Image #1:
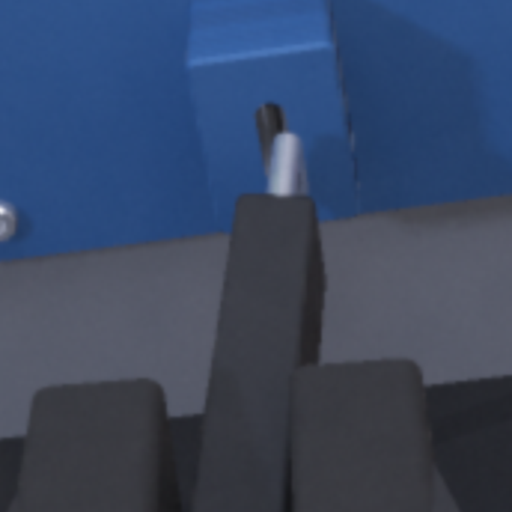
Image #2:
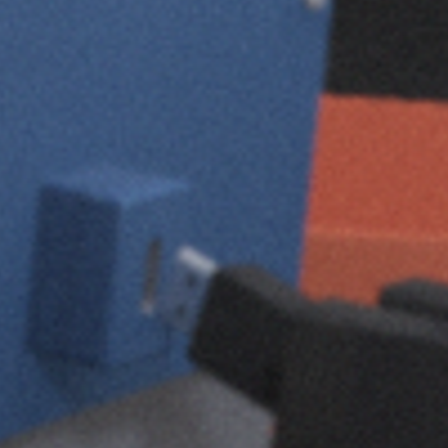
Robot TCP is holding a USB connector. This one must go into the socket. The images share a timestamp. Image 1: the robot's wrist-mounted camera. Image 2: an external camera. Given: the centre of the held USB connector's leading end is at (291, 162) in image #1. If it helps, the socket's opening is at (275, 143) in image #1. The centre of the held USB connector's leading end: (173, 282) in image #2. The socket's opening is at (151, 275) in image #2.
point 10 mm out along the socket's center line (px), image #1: (278, 226)
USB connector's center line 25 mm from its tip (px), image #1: (256, 460)
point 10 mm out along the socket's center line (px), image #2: (228, 294)
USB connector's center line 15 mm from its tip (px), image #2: (269, 342)
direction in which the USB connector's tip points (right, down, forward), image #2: [-0.79, -0.33, 0.52]
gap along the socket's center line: 2.0 mm
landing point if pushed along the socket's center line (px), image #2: (158, 279)
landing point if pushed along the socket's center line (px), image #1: (290, 146)

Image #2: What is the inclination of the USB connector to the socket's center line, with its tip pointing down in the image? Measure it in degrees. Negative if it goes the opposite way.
-14

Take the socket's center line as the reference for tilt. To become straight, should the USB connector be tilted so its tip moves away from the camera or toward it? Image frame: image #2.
It should be tilted so its tip moves toward the camera.

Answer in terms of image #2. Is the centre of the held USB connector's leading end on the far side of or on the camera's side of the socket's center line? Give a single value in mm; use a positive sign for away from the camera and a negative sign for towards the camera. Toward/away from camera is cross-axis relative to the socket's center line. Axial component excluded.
1.4

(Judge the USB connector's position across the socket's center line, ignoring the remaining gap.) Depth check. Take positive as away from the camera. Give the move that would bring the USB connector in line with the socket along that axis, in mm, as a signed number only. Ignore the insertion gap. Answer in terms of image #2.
-1.4

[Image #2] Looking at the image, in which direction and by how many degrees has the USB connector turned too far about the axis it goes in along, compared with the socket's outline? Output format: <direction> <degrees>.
clockwise 3

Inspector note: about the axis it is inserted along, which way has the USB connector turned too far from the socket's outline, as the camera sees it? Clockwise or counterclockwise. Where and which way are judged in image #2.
clockwise

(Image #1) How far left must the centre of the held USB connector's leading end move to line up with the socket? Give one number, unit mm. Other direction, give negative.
1.3

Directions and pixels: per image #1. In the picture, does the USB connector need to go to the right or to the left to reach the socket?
It needs to go to the left.

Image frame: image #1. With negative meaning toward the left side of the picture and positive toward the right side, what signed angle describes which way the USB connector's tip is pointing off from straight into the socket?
+9°
